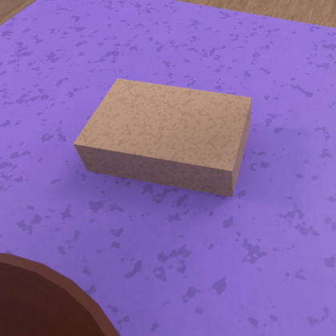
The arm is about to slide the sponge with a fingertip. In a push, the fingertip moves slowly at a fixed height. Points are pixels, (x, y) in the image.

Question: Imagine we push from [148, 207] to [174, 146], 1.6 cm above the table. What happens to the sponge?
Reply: It slides, and turns counterclockwise by about 20° (seen from above).
